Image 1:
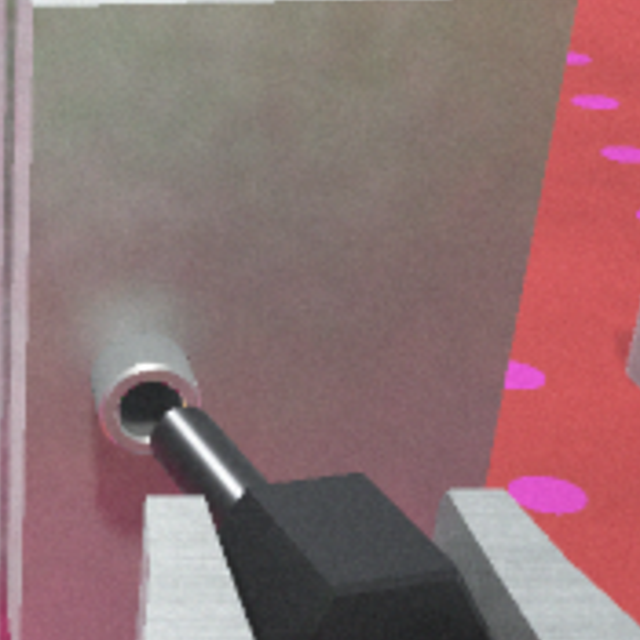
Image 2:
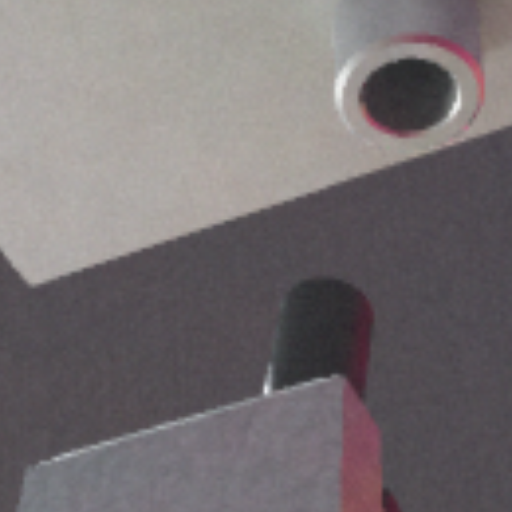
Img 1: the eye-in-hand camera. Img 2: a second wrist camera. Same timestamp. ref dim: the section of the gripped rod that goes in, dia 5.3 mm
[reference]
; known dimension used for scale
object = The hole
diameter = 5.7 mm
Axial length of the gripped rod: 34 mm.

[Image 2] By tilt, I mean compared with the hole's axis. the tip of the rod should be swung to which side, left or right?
left
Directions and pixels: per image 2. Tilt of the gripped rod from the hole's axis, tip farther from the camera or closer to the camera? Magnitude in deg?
10 deg farther
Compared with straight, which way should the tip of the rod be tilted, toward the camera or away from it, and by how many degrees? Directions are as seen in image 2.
Toward the camera, 10°
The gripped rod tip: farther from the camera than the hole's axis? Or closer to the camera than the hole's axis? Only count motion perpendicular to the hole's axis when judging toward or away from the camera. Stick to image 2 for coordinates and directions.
farther
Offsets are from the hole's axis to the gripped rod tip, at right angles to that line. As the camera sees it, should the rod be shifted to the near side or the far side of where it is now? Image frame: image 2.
the near side
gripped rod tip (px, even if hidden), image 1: [179, 433]
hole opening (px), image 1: [150, 411]
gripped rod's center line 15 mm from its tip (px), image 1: [255, 525]
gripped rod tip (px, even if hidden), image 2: [327, 310]
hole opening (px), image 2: [410, 98]
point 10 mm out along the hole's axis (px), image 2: [416, 216]
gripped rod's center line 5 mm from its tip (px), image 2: [318, 366]
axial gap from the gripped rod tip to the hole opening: 14.9 mm
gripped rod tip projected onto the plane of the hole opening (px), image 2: [324, 130]
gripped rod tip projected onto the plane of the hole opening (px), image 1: [152, 353]
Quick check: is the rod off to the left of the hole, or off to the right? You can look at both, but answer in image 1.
It's off to the right.
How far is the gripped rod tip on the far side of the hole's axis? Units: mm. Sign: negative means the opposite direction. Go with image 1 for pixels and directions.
-5.4
